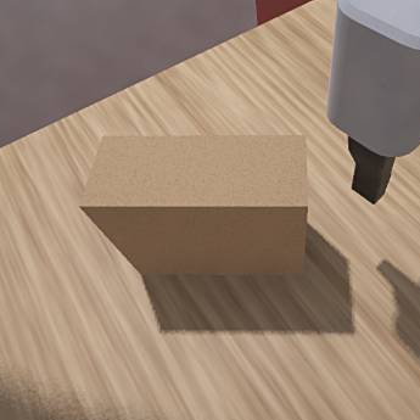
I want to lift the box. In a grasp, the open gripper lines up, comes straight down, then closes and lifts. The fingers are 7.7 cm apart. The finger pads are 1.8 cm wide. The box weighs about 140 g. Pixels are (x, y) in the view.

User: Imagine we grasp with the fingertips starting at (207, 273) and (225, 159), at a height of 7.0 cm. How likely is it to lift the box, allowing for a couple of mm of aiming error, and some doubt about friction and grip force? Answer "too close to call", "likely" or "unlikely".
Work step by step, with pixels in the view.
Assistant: Way in: clear.
The fingers overlap it by 2.7 cm from their tips.
Width at the pads: 4.7 cm
Once gripped, the pads press on it head-on.
Weight: about 140 g
Center of mass: (213, 212), 0.8 cm horizontally from the middle of where it's gripped
The pads can hold that.
Answer: likely
